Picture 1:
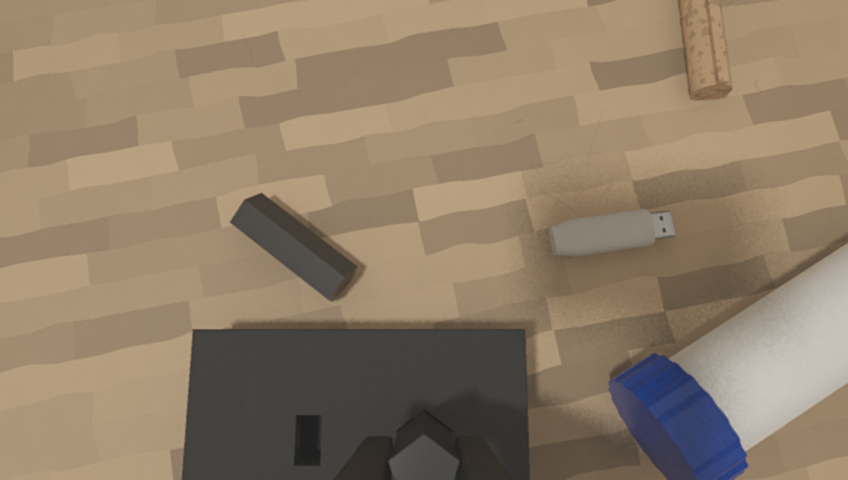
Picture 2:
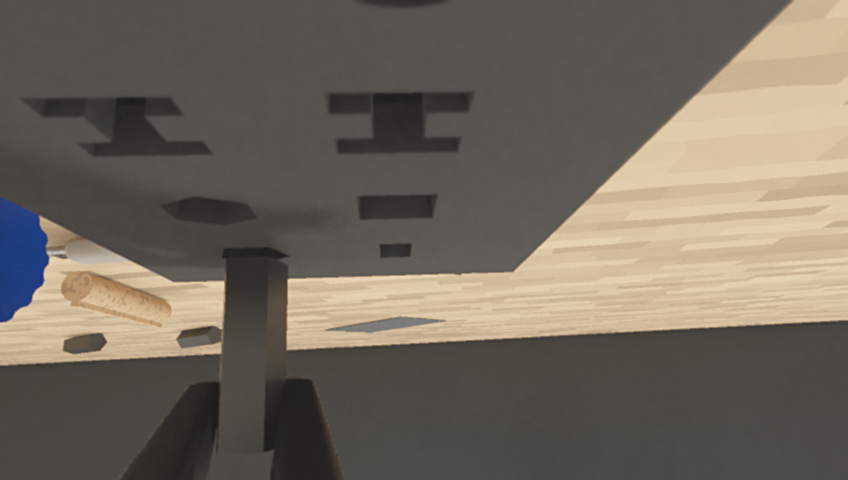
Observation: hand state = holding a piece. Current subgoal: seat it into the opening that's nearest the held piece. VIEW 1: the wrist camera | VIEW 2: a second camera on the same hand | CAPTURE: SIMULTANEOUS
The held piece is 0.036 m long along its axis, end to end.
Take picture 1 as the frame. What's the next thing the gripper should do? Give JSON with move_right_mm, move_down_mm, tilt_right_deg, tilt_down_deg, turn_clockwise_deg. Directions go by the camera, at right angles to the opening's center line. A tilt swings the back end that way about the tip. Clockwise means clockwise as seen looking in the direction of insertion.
{"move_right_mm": 0.1, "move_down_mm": 0.2, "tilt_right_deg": 0, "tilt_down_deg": 0, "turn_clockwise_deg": 0}
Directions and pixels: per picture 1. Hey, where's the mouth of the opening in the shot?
[424, 440]
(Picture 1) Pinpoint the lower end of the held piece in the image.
[423, 440]
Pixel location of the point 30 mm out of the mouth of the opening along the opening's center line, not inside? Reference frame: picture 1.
[424, 465]
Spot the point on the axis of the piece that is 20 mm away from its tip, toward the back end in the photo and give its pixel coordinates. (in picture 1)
[423, 456]
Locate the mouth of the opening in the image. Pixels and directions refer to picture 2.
[253, 254]
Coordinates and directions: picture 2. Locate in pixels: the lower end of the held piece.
[254, 263]
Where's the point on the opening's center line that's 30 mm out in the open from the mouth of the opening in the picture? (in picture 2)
[248, 407]
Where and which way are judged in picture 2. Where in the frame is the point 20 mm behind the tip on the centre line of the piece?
[250, 363]
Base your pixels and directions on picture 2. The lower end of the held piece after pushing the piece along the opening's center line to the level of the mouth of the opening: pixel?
[254, 255]
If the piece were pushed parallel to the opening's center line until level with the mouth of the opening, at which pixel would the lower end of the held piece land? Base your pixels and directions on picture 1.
[423, 439]
